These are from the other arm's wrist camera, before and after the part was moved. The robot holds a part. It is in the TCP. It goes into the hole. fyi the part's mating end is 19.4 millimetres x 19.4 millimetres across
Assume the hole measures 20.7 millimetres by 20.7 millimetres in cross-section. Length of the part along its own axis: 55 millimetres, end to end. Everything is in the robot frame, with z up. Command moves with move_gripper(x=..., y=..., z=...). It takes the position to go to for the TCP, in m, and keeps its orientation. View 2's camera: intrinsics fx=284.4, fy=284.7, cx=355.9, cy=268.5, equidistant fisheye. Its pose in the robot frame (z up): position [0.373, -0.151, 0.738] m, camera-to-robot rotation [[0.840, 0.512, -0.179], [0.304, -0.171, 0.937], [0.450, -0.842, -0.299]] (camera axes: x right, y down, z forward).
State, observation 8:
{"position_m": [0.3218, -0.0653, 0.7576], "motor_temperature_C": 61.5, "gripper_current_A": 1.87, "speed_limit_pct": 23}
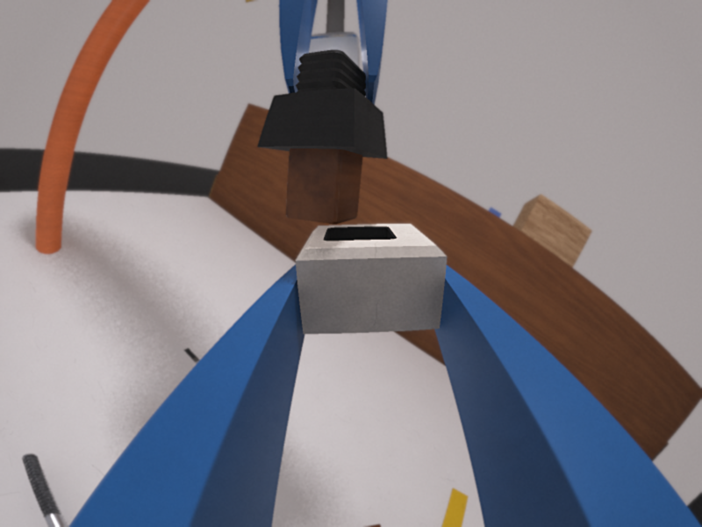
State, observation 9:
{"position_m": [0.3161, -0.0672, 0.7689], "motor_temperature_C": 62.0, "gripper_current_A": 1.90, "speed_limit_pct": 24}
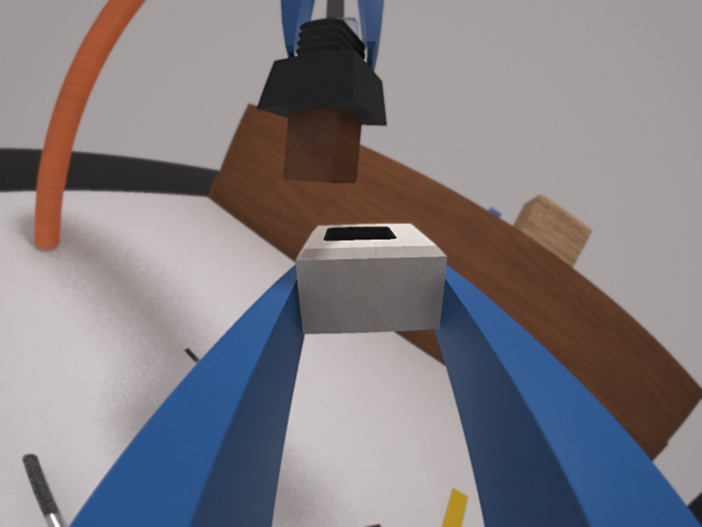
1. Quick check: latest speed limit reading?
24%
